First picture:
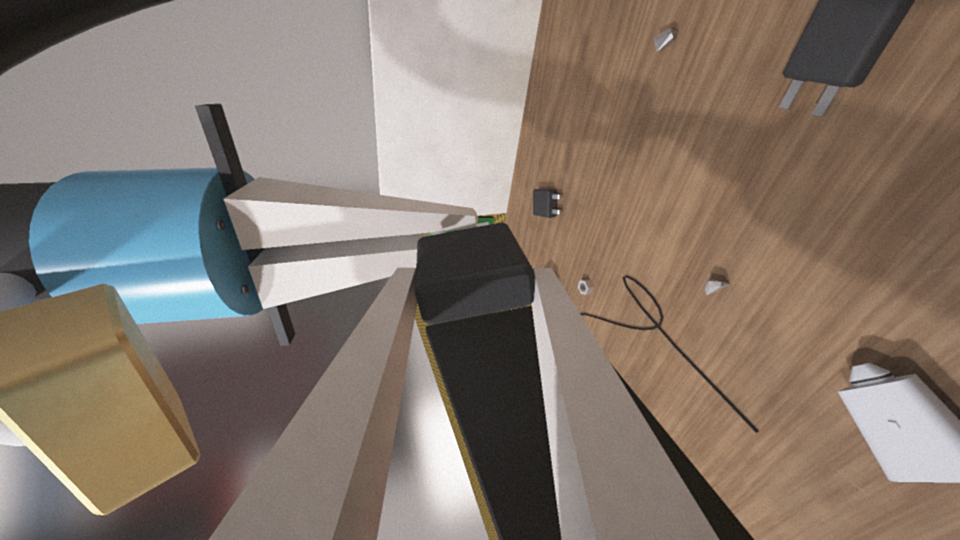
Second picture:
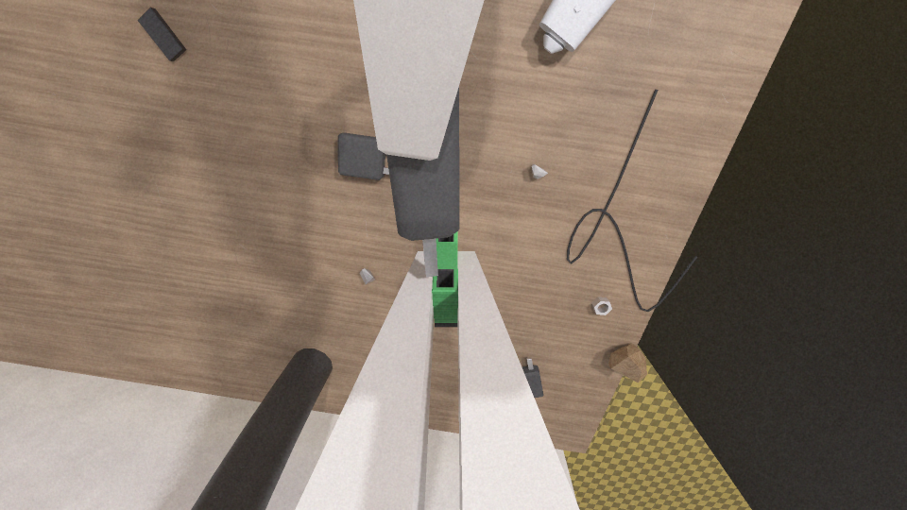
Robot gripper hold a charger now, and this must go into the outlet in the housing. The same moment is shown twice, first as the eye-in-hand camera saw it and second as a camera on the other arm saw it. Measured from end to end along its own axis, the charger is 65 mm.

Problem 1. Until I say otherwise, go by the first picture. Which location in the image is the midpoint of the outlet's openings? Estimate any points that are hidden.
(462, 239)
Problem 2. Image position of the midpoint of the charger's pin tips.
(461, 230)
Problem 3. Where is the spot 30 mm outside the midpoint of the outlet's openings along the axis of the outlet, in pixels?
(459, 267)
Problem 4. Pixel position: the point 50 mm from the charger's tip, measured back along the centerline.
(473, 278)
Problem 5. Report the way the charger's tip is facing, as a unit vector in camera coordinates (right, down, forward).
[-0.14, -0.47, 0.87]
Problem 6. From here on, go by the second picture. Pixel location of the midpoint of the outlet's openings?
(445, 255)
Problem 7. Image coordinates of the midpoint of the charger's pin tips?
(428, 251)
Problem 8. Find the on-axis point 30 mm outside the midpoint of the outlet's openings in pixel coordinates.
(444, 186)
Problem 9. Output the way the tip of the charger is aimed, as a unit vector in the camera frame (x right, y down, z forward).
[0.02, 0.79, 0.62]
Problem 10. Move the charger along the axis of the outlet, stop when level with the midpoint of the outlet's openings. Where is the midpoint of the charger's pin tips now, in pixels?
(429, 255)
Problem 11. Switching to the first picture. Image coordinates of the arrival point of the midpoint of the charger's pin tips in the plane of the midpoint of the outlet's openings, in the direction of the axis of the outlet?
(461, 228)
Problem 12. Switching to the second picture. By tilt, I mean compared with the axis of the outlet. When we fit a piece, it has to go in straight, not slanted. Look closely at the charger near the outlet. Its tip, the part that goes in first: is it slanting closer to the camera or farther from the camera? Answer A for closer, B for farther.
A
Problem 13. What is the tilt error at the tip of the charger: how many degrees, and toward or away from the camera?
8° toward the camera
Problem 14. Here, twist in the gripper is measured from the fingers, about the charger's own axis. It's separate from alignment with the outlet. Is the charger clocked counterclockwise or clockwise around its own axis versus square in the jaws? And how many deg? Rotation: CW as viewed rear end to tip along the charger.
counterclockwise, 8°
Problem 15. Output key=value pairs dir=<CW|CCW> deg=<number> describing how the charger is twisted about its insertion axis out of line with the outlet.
dir=CCW deg=8
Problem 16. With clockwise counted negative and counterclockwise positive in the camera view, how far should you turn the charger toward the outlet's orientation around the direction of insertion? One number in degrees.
-8°
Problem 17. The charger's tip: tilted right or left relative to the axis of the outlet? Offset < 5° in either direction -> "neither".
neither
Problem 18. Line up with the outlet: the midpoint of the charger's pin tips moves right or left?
right
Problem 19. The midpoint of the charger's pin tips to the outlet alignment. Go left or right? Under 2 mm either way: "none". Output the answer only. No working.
right
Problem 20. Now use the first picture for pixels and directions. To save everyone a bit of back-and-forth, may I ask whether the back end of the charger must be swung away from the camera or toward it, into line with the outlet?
Away
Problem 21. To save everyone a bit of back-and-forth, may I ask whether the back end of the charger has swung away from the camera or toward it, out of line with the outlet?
Toward
